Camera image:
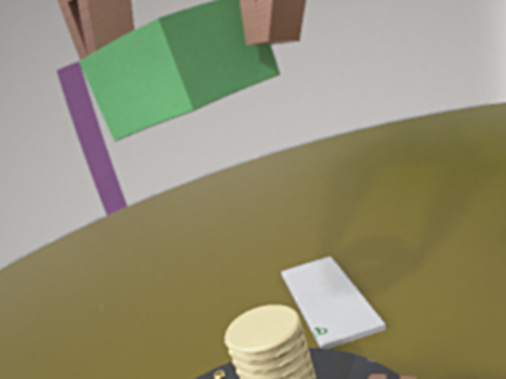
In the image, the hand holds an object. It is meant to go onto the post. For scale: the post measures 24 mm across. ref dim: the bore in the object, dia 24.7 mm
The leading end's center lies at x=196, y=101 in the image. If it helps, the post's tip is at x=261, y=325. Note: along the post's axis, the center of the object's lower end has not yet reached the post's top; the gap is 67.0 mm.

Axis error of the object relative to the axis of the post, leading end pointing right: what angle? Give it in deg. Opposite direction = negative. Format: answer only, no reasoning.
6
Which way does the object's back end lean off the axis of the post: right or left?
Left
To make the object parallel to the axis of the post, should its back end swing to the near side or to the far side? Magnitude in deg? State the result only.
Far side, 2°
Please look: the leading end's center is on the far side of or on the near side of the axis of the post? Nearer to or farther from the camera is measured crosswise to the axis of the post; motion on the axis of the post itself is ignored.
Near side
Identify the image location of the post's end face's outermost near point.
x=267, y=344
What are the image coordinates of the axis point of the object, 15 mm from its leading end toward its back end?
x=175, y=45
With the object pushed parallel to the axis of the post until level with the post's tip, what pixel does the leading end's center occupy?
x=263, y=328
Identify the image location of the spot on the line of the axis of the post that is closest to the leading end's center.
x=194, y=101
